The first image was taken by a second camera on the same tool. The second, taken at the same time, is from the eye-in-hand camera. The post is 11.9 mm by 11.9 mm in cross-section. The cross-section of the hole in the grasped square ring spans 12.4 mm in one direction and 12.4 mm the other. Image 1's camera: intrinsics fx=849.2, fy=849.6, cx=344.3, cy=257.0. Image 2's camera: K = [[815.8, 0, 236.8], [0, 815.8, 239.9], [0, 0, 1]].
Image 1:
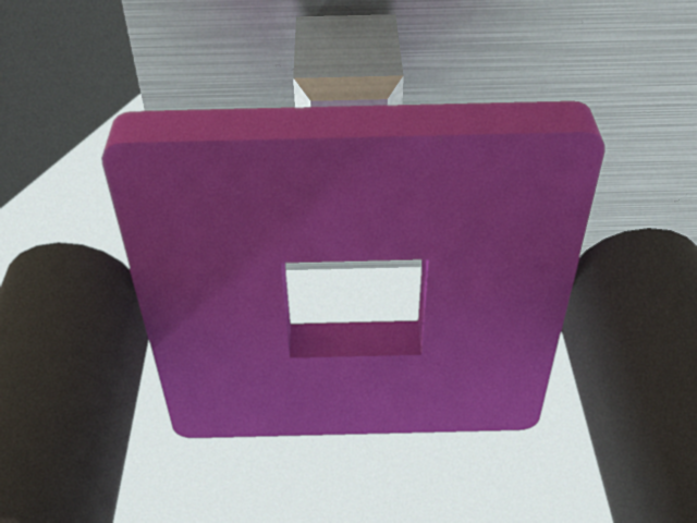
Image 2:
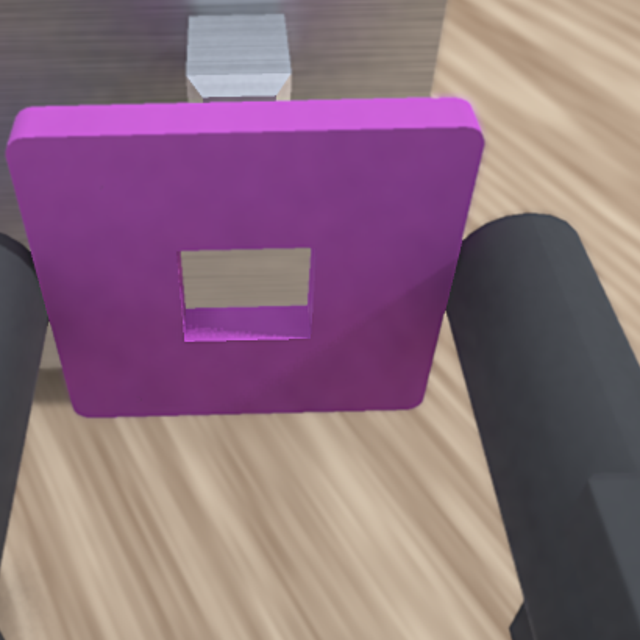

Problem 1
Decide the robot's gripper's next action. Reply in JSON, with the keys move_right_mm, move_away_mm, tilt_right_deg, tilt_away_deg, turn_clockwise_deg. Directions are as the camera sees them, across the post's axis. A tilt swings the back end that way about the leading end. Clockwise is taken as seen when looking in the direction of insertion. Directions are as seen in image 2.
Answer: {"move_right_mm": -0.1, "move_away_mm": 0.1, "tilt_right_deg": 0, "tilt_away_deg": 0, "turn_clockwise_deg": 0}
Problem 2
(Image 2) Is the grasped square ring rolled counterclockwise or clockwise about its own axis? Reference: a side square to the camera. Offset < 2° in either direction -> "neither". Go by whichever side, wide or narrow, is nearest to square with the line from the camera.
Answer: neither
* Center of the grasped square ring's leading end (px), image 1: (353, 276)
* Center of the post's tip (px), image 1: (349, 132)
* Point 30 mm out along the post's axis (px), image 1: (357, 335)
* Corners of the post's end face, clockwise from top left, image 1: (310, 101), (387, 99), (386, 161), (313, 162)
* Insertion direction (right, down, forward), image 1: [-0.02, -0.69, 0.72]
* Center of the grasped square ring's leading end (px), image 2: (245, 263)
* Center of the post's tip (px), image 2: (239, 126)
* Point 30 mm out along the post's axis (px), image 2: (246, 321)
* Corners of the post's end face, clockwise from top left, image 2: (202, 97), (276, 95), (275, 154), (205, 155)
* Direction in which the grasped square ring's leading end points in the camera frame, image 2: [-0.02, -0.69, 0.72]
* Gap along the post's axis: 22.7 mm
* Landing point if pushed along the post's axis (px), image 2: (240, 125)
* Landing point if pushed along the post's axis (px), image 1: (348, 132)
